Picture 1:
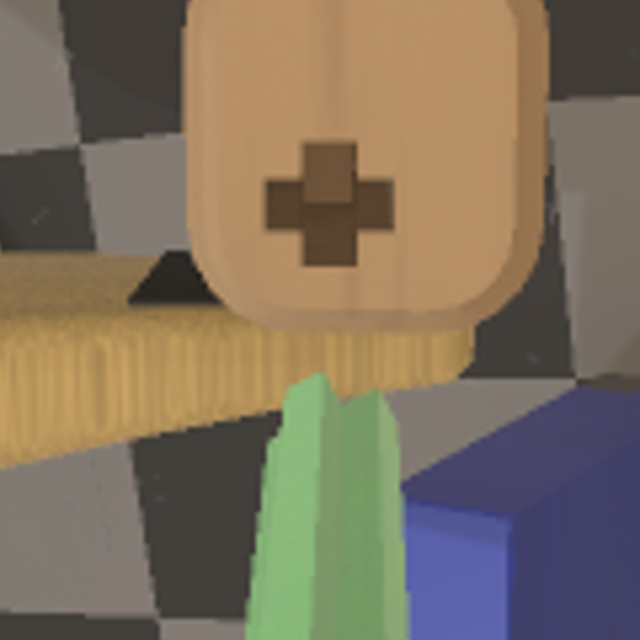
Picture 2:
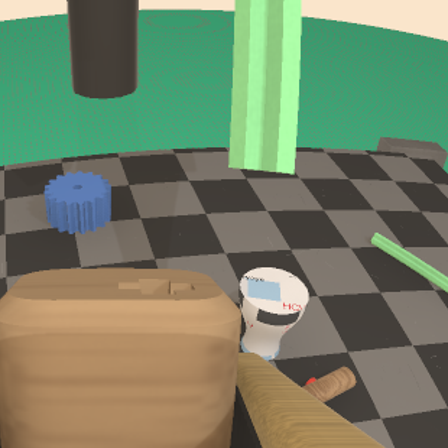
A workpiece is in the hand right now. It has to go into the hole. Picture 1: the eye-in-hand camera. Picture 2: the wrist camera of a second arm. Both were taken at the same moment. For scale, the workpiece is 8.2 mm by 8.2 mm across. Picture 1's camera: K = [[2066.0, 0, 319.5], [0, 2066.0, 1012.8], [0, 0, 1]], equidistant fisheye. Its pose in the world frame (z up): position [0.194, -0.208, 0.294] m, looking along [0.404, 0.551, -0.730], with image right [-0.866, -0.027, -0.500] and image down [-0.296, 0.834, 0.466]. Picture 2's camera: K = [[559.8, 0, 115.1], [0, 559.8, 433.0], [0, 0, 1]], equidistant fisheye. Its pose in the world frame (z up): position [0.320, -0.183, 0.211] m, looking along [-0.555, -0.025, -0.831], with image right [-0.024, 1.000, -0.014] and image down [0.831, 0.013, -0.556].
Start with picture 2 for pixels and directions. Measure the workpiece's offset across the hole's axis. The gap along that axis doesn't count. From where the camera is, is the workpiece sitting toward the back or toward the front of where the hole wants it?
back

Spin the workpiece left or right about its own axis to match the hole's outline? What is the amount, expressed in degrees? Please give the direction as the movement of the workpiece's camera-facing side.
Left, 27°

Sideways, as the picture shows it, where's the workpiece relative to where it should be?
Too far right

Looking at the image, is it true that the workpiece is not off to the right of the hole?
No

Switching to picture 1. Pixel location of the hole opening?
[328, 204]

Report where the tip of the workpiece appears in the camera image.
[332, 431]

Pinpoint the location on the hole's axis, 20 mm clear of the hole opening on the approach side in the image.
[329, 264]

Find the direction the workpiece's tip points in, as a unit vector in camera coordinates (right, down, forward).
[0.02, -0.57, 0.82]

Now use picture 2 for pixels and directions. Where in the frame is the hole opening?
[156, 286]

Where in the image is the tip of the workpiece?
[262, 170]

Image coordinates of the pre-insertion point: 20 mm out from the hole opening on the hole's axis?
[158, 124]

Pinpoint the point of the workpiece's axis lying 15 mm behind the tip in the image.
[267, 53]

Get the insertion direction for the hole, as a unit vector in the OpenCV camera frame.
[0.00, 0.90, 0.44]

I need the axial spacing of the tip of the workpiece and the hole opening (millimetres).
15.0 mm

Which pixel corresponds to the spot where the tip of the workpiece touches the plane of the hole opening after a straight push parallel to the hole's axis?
[255, 288]

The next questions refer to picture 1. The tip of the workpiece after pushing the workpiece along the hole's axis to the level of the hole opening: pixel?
[332, 371]

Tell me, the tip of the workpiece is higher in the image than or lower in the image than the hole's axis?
Lower

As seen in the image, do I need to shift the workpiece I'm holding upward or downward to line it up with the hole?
upward
